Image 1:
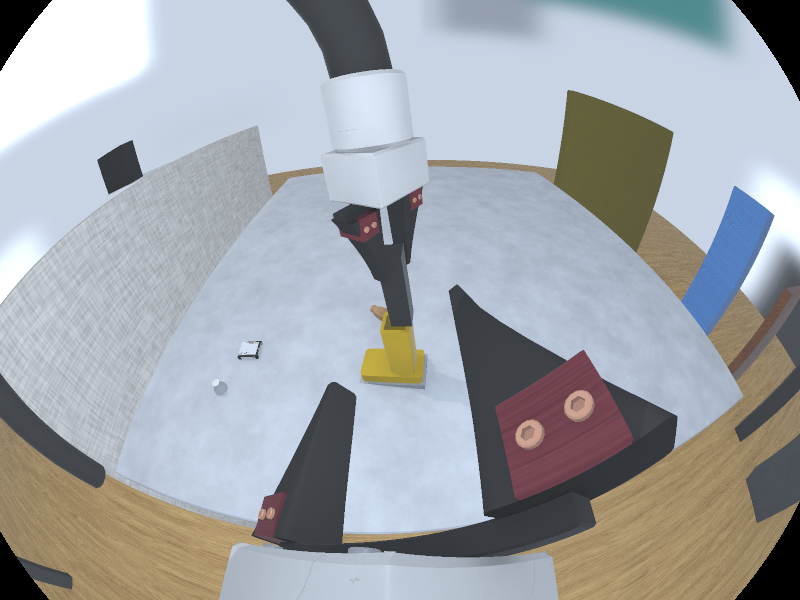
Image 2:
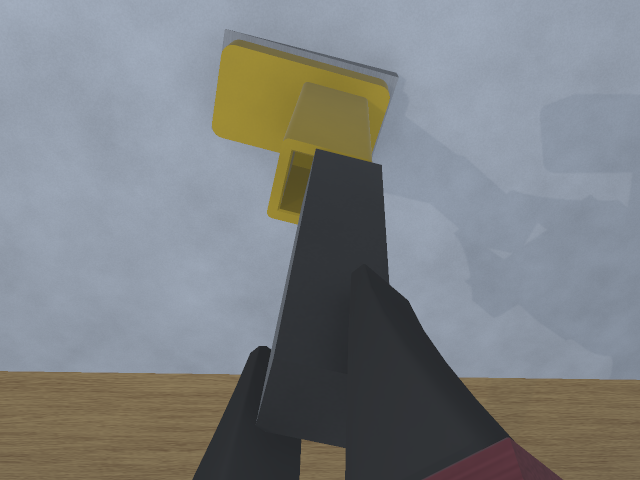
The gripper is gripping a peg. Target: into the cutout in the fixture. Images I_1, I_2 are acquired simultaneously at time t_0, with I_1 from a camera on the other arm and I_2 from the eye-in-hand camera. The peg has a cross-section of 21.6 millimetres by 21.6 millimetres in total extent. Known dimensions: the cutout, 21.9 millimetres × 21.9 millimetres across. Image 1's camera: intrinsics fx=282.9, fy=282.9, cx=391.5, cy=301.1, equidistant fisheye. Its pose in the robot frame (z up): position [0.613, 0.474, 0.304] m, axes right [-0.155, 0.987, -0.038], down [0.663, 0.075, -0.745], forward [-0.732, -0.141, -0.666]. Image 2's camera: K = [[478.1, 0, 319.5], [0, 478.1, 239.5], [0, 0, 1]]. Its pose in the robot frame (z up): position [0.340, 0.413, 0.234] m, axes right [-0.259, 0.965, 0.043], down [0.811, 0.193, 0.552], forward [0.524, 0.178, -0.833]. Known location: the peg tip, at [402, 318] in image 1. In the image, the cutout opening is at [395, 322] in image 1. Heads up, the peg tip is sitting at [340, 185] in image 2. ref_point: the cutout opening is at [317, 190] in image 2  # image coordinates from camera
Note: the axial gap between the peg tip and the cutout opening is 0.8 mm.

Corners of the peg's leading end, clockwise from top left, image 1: [393, 311], [413, 311], [412, 326], [391, 326]
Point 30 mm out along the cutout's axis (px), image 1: [391, 300]
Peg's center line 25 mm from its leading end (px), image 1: [399, 301]
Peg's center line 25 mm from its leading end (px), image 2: [336, 227]
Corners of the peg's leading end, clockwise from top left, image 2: [315, 148], [381, 164], [362, 219], [301, 205]
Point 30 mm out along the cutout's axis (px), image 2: [310, 236]
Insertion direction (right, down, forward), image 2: [0.06, -0.53, 0.85]
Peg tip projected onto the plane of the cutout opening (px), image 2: [340, 184]
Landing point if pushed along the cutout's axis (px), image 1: [402, 319]
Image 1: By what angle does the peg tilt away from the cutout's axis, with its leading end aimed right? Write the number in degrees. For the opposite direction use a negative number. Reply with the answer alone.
+1
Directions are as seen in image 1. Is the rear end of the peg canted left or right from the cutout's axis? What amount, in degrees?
1° left
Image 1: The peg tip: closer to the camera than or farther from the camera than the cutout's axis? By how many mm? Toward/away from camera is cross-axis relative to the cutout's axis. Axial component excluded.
2.2 mm farther
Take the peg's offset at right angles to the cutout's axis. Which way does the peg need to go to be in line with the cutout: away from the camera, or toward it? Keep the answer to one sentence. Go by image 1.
It needs to go toward the camera.
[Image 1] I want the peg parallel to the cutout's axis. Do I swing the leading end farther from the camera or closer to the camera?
Closer
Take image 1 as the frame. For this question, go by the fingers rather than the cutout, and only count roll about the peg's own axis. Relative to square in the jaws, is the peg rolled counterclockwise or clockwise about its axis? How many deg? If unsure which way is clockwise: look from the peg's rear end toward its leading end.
30° counterclockwise
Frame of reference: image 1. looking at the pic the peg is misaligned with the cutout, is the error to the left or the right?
to the right
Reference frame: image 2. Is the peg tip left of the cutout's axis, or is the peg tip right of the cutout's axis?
Right
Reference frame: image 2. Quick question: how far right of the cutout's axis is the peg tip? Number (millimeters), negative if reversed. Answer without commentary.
+7.3
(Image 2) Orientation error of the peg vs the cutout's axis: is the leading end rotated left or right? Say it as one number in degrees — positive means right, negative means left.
+1
